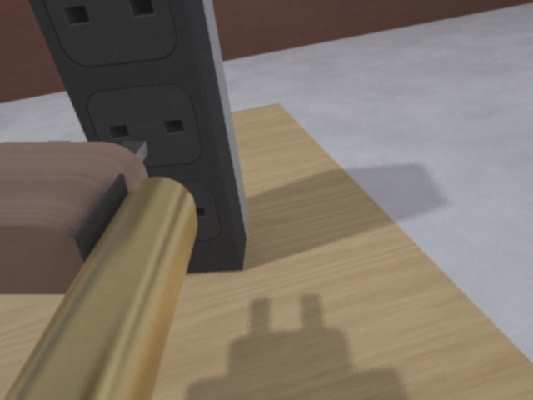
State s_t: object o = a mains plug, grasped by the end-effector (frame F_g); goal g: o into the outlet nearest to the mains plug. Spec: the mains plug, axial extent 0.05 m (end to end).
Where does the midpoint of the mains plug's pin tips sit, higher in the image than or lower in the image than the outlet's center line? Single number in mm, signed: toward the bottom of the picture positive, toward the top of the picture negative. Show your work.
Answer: Tip at (99, 146), outlet at (146, 129)
Gap along the axis ≈ 32.9 mm
Pushed straight in, it lands at (137, 109)
Its miss has a component of 20.5 px toward the top of the picture
Scale that way ≈ 2.58 px/mm
Offset = 20.5 / 2.58 = 7.9 mm
Answer: -7.9
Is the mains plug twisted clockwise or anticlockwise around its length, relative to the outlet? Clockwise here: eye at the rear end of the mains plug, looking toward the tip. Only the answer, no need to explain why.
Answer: Clockwise
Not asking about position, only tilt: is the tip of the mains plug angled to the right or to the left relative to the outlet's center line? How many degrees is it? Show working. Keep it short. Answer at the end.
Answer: Tip at (99, 146)
30 mm back along its center line: (46, 202)
If it were straight, that would be at (42, 202)
The difference has a component of 4.1 px to the right
At about 4.37 px/mm, that's 4.1 / 4.37 = 0.9 mm
Its rear end leans asin(0.9 / 30) = 2° that way, so its tip points to the left
Answer: 2° left
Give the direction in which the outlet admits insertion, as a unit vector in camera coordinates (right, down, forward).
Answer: [0.03, -0.55, 0.84]
